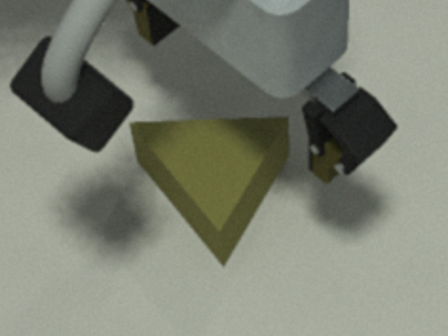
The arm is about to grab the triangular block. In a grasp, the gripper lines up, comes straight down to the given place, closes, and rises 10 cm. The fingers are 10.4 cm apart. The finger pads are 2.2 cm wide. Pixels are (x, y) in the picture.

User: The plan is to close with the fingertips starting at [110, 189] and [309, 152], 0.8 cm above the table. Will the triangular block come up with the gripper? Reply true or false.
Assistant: true
